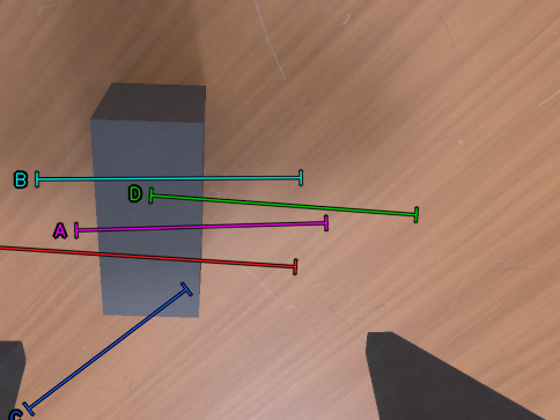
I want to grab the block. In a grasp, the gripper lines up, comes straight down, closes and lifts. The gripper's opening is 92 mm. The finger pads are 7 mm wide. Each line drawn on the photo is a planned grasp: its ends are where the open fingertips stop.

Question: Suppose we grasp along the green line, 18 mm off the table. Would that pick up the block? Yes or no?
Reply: No
